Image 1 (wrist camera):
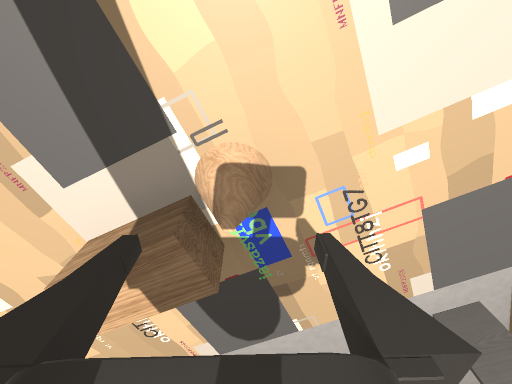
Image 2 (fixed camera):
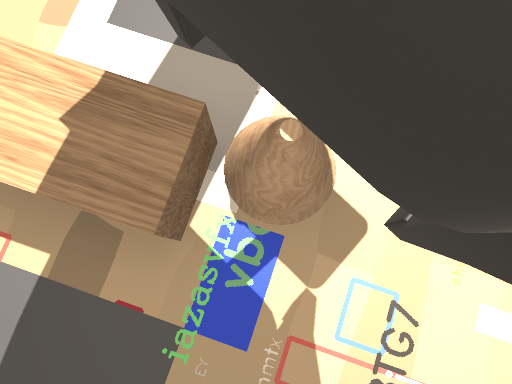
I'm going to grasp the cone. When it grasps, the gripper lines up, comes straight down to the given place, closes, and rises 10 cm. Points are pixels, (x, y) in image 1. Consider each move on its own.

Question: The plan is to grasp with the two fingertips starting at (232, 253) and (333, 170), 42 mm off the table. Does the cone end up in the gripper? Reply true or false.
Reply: false

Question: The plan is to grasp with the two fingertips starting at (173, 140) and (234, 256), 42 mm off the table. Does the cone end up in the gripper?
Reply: No

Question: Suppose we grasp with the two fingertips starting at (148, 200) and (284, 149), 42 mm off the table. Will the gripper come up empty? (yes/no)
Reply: yes
